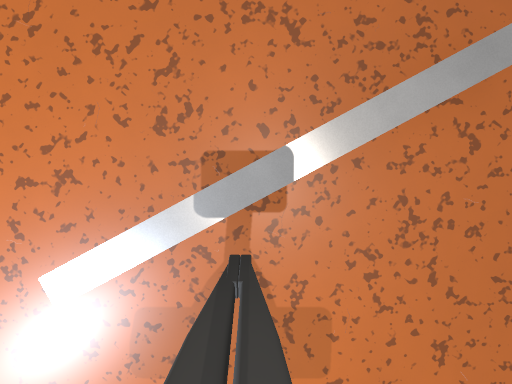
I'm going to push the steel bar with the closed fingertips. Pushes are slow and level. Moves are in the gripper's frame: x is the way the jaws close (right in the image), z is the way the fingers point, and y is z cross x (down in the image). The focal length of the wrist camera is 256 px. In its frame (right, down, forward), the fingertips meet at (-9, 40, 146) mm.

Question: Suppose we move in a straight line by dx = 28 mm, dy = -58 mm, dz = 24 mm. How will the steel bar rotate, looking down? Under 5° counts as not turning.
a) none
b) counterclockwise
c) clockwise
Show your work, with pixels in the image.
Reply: The push goes from (240, 262) to (288, 151).
In the image, it goes mostly up.
The center of mass is at (276, 170).
The push's line passes through the center of mass.
Pushing up, through the center of mass, slides it with almost no turn.
Answer: a
